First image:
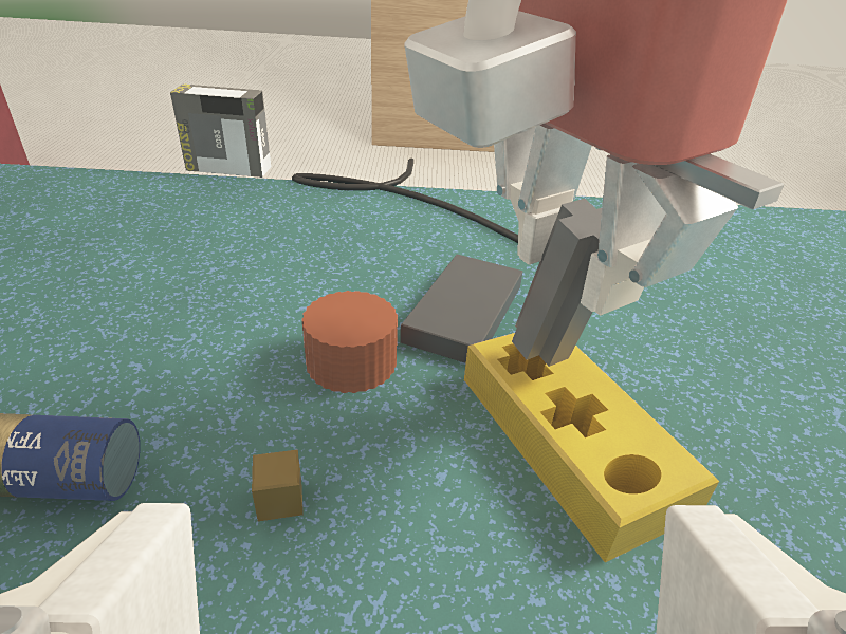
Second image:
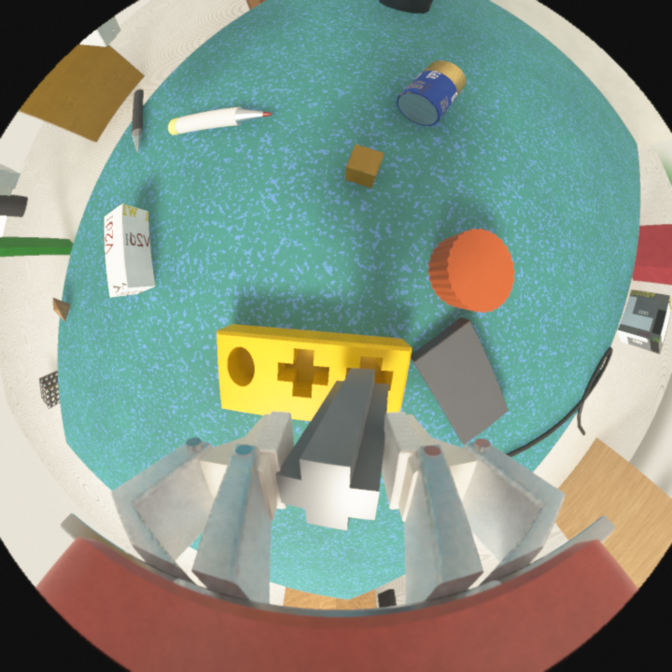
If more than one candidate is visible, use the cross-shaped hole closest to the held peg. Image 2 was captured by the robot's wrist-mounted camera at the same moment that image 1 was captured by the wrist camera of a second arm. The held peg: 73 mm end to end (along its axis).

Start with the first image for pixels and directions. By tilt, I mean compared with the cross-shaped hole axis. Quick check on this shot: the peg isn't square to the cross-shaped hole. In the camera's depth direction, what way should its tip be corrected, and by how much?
Toward the camera, 9.1°
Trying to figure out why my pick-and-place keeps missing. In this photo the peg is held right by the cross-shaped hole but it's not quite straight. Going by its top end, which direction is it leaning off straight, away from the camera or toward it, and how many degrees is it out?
Toward the camera, 9.1°
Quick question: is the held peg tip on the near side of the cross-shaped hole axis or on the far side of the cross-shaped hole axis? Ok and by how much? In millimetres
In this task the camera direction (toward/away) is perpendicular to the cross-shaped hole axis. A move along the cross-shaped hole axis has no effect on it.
near side, 3 mm
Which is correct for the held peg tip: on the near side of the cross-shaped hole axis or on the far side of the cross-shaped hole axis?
near side
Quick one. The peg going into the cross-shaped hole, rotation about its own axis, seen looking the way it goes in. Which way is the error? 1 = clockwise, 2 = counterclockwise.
2
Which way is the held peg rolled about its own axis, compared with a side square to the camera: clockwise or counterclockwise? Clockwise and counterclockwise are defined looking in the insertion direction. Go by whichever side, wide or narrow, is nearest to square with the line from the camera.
clockwise
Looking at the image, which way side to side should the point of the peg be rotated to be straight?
Right
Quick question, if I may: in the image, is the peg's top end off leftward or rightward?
It is off 8.1° rightward.
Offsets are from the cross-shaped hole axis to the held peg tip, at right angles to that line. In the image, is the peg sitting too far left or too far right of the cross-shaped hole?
Right
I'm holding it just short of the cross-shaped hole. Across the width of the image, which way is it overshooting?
To the right.
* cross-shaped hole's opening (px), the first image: [527, 359]
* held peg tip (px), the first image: [541, 342]
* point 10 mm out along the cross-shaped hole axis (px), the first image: [530, 344]
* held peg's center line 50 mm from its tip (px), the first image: [575, 265]
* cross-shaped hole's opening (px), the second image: [369, 379]
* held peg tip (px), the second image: [361, 393]
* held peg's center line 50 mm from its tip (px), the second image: [342, 451]
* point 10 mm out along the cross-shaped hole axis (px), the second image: [371, 386]
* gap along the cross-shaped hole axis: 15 mm
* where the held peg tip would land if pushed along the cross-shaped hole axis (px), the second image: [359, 382]
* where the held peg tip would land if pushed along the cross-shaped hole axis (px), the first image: [536, 365]
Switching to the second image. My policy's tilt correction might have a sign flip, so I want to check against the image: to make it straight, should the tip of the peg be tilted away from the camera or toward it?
The tip should be tilted toward the camera.
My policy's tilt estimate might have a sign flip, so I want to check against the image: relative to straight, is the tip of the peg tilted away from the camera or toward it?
The tip is tilted away from the camera.
